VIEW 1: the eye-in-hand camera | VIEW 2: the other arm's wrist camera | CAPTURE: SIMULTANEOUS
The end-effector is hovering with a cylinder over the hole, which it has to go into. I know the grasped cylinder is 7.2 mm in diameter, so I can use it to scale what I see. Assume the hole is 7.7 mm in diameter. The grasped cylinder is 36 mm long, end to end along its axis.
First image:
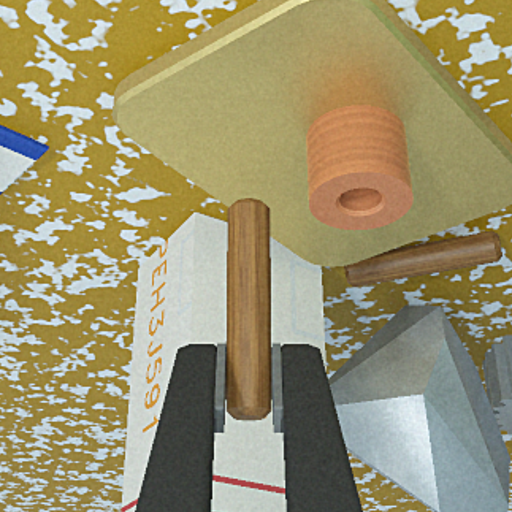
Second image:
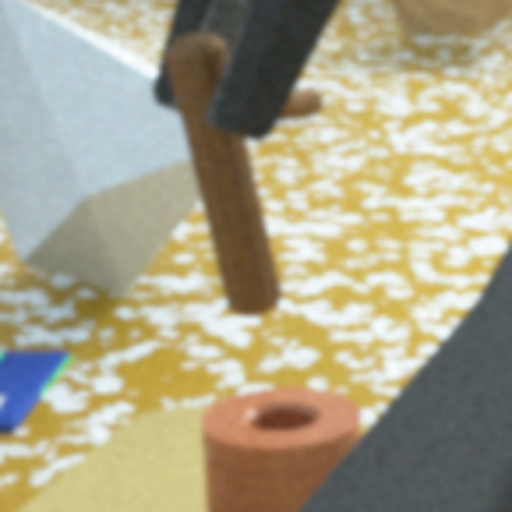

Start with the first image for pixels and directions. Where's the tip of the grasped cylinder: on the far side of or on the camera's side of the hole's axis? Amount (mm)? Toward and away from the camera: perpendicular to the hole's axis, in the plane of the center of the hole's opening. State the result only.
camera's side, 10 mm
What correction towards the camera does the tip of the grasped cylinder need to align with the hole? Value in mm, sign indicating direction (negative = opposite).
-10
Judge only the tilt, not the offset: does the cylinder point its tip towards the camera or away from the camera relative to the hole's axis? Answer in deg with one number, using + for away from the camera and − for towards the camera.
-11
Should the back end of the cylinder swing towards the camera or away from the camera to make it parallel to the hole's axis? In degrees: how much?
towards, 11°
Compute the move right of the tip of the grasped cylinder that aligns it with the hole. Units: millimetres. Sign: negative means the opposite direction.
19
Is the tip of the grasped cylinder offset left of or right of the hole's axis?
left
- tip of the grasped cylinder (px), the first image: [248, 204]
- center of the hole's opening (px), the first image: [360, 202]
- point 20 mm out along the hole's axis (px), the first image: [368, 301]
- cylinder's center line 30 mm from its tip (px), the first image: [248, 381]
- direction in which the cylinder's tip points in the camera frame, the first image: [0.00, -0.93, 0.36]
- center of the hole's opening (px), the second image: [281, 416]
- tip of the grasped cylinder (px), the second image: [257, 308]
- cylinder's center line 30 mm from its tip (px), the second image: [203, 85]
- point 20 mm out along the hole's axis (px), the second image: [275, 252]
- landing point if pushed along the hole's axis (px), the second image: [259, 353]
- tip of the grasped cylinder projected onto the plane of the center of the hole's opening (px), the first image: [248, 174]
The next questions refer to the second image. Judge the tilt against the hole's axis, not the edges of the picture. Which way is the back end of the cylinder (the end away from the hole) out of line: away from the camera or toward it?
Toward it
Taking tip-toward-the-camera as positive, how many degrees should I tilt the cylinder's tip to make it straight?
6 degrees
